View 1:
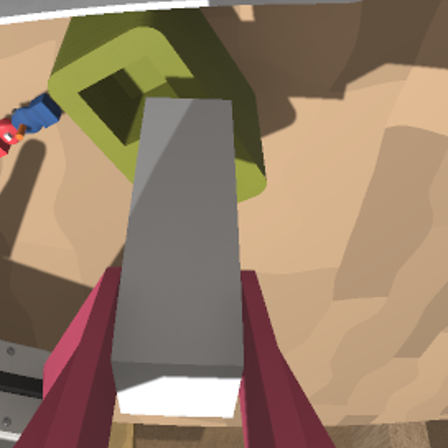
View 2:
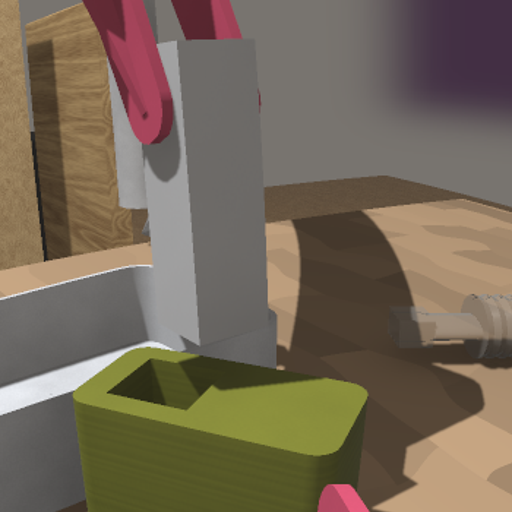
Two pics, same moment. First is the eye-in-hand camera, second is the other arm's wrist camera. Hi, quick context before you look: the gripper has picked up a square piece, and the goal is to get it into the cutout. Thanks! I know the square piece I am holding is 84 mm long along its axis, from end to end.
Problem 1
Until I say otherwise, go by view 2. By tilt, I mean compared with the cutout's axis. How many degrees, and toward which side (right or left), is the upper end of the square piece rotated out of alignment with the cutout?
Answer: 2° to the left
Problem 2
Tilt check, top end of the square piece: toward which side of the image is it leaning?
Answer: Left
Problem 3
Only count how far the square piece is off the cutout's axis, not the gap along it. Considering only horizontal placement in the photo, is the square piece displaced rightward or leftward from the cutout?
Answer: It's displaced rightward.
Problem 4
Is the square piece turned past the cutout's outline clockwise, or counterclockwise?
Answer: clockwise
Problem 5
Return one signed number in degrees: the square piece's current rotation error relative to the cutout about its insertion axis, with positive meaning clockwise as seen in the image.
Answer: 32
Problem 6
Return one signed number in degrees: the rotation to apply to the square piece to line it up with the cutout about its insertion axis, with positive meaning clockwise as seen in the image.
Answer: -32
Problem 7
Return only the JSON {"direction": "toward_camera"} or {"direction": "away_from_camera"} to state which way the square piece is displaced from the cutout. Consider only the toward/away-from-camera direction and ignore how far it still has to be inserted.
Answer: {"direction": "away_from_camera"}
